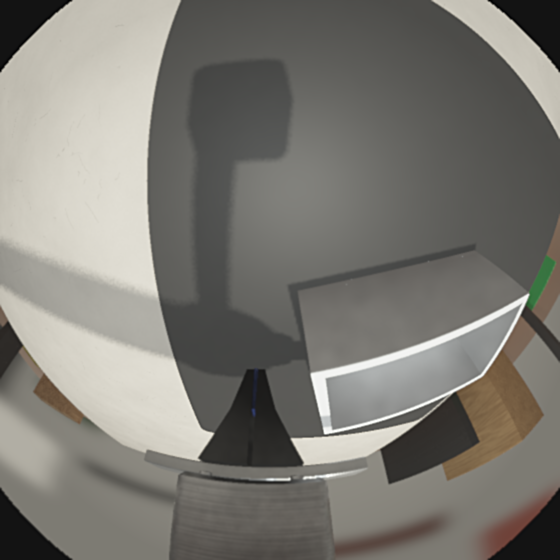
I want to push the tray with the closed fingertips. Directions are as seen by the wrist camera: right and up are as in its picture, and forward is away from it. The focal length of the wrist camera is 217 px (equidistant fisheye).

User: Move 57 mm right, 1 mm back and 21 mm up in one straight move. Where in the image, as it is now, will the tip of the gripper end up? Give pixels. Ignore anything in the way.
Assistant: (362, 334)

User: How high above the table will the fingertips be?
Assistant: 5 mm

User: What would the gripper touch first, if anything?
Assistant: The tray
